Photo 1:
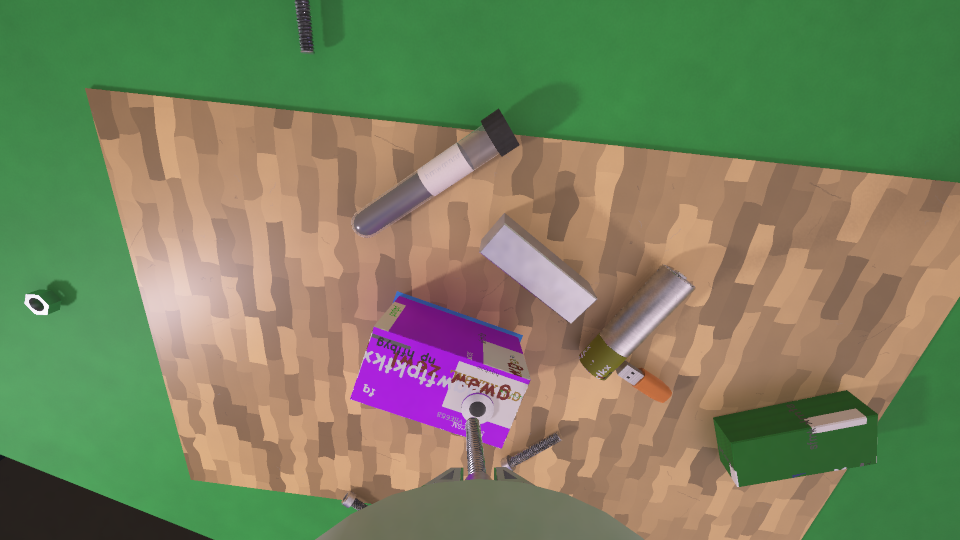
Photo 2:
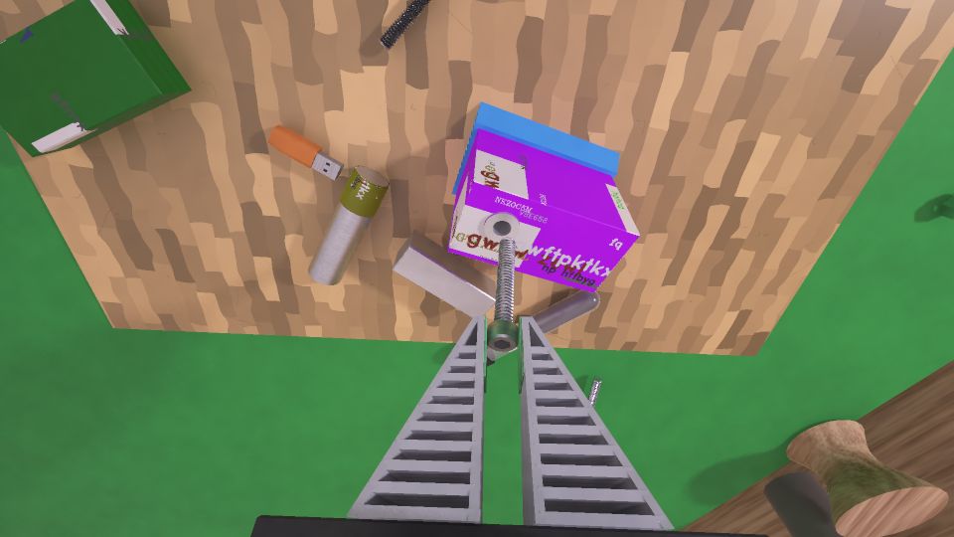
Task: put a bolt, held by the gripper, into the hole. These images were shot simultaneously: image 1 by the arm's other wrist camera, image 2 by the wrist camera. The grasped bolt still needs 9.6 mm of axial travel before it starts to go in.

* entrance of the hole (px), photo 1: (477, 409)
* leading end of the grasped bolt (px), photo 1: (472, 423)
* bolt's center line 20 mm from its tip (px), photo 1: (475, 452)
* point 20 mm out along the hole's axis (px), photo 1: (477, 438)
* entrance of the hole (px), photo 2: (501, 228)
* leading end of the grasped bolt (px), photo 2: (507, 242)
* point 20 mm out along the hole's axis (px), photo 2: (502, 261)
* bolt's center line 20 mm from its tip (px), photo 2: (505, 283)
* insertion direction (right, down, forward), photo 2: [0.04, -0.67, 0.74]
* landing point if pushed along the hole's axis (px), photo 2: (506, 227)
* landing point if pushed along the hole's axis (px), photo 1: (473, 410)
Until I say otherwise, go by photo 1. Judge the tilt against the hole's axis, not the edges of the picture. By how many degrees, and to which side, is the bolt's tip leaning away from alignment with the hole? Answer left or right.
3 degrees, left
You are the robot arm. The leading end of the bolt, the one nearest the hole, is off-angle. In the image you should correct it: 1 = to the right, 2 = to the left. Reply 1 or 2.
1
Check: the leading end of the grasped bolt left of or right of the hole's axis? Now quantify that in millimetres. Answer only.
2 mm left
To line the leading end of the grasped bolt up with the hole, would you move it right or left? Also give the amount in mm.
2 mm right
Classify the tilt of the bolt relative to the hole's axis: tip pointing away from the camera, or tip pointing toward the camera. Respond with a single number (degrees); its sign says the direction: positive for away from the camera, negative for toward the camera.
+6
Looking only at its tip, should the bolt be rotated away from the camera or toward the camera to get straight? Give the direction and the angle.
Toward the camera, 6°
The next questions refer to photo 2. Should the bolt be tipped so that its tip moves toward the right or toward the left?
Its tip should move toward the left.
